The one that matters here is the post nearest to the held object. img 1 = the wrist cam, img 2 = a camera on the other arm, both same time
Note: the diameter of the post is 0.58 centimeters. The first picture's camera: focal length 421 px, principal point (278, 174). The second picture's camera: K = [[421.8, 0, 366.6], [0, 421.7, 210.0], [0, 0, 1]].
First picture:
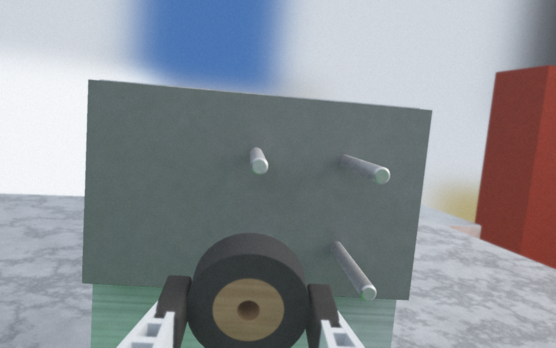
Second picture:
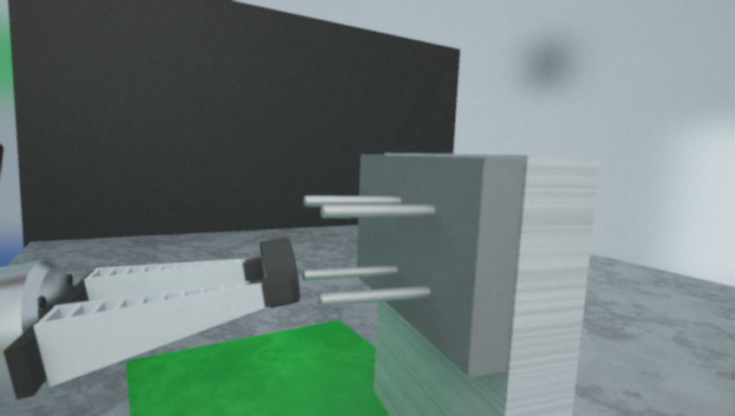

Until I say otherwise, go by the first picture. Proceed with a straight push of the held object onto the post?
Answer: No. Tilt the held object's back end 8.7° toward the camera, pivoting on its leading end. Shift the held object 3.6 mm away from the camera. Then push it straight on.
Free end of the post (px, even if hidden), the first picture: (249, 287)
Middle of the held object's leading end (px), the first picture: (249, 283)
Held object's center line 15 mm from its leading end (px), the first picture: (248, 310)
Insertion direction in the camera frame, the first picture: [-0.07, -0.12, 0.99]
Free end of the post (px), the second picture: (302, 275)
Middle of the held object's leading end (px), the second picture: (293, 269)
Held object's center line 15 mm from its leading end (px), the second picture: (265, 274)
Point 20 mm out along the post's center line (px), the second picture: (265, 277)
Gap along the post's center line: 5.1 mm
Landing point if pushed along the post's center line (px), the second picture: (302, 268)
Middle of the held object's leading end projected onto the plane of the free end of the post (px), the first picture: (249, 277)
